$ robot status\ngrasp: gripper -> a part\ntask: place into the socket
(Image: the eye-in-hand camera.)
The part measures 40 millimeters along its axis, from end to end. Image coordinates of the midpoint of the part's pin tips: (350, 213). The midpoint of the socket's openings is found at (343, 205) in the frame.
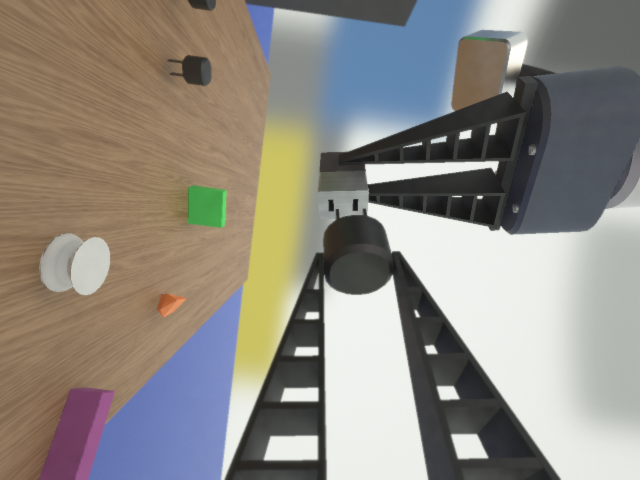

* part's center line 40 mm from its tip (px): (359, 274)
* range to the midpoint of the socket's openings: 17.7 cm
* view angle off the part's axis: 36°
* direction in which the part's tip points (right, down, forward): [-0.02, -0.64, 0.77]
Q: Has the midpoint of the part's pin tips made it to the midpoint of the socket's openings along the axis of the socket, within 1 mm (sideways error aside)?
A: no
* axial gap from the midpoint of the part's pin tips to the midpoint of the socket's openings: 15.3 mm
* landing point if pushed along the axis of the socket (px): (349, 195)
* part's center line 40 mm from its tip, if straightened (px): (353, 276)
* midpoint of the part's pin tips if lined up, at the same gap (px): (343, 223)
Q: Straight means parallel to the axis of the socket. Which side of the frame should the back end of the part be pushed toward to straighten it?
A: Left
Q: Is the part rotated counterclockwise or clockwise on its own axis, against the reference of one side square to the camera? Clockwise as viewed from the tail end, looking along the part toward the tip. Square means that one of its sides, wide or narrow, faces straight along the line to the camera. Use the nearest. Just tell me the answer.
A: clockwise
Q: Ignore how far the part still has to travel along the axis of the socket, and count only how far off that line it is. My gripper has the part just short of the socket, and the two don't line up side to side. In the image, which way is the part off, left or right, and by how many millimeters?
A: Right, 3.4 mm
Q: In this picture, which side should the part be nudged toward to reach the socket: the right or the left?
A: It should be nudged toward the left.
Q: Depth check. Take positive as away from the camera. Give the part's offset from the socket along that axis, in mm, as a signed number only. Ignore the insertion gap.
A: -6.1
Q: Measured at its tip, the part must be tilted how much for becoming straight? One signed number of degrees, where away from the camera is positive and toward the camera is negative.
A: -2°
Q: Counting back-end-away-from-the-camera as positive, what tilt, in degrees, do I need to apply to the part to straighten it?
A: 2 degrees
